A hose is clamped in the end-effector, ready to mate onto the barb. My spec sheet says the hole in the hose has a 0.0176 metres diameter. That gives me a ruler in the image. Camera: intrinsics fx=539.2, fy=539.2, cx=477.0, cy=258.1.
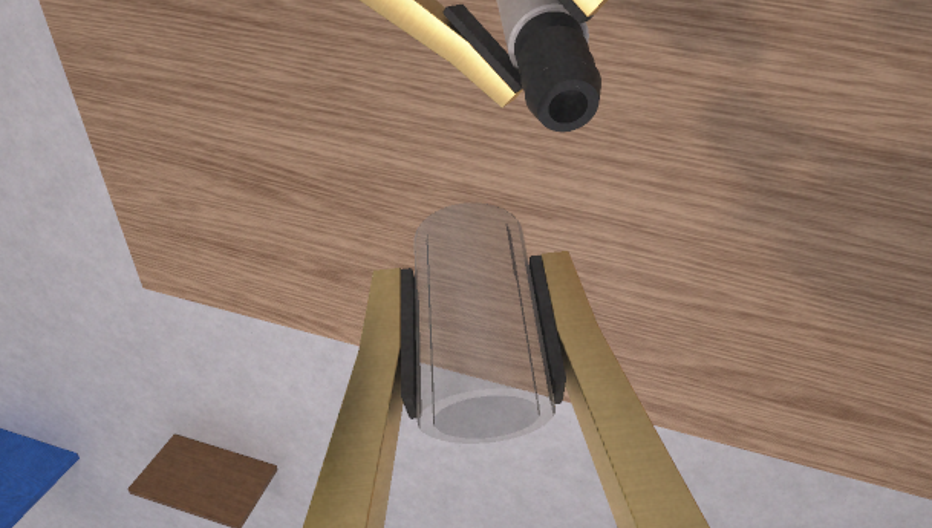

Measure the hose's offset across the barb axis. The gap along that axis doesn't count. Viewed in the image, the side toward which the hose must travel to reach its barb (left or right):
Right

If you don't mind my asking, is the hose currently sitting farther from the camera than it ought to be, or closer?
farther
